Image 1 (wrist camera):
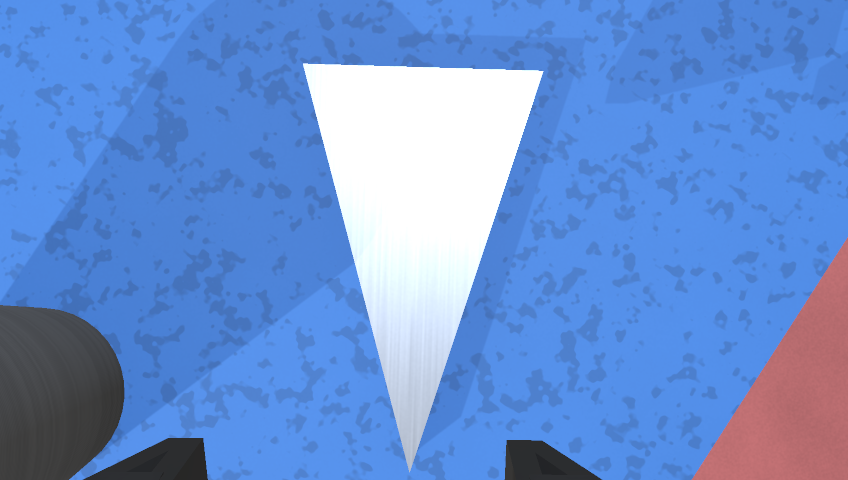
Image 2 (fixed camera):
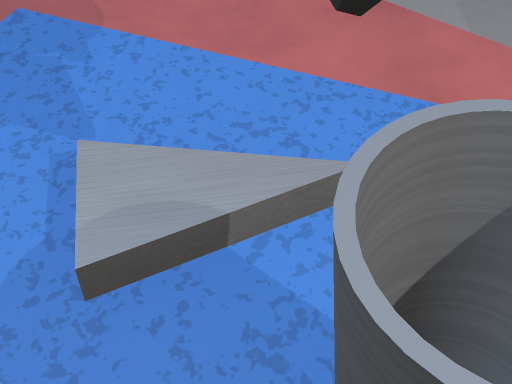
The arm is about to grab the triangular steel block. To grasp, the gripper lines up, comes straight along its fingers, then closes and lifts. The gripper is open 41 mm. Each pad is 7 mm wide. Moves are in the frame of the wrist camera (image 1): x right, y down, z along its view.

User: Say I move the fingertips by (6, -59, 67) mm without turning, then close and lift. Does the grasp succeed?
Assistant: No.

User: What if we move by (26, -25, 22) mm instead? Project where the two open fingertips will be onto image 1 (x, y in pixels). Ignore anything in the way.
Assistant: (399, 266) and (645, 268)

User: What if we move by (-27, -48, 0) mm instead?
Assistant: (9, 110) and (309, 111)

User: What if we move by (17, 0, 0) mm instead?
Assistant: (326, 459) and (627, 461)

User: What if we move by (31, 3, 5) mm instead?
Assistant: (433, 469) and (719, 471)

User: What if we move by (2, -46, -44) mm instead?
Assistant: (52, 32) and (598, 33)

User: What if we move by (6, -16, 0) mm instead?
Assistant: (250, 342) and (550, 343)

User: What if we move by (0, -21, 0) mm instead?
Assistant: (205, 308) and (505, 310)
